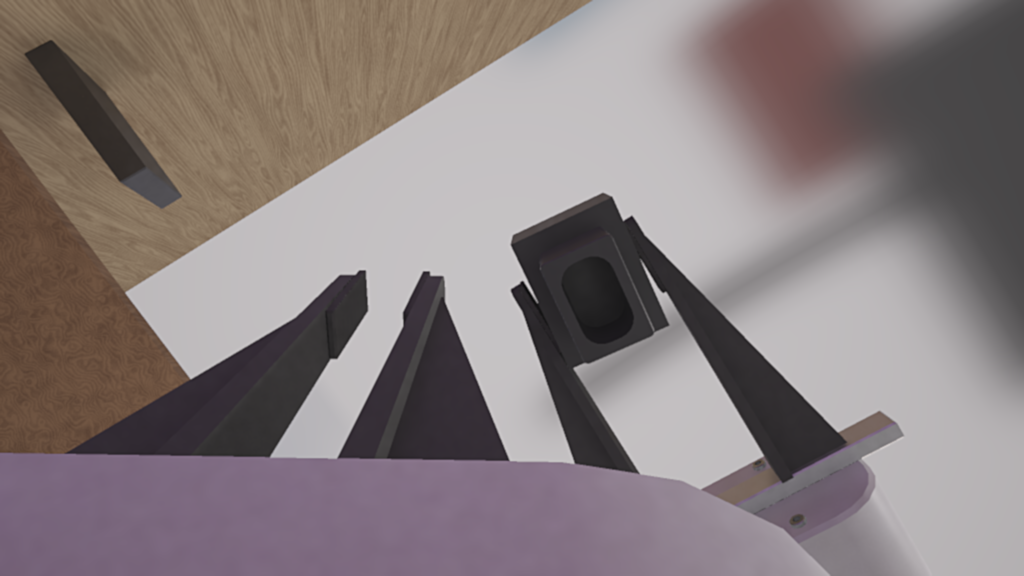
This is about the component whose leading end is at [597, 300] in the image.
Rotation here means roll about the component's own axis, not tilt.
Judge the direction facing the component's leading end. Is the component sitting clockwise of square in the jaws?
yes
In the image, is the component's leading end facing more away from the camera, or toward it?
toward
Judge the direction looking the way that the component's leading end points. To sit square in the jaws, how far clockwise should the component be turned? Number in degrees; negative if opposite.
6.7
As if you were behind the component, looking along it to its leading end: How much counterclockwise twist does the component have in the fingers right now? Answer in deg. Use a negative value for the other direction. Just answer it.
6.7
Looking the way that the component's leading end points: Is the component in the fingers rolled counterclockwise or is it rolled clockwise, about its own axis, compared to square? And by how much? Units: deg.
counterclockwise, 6.7°
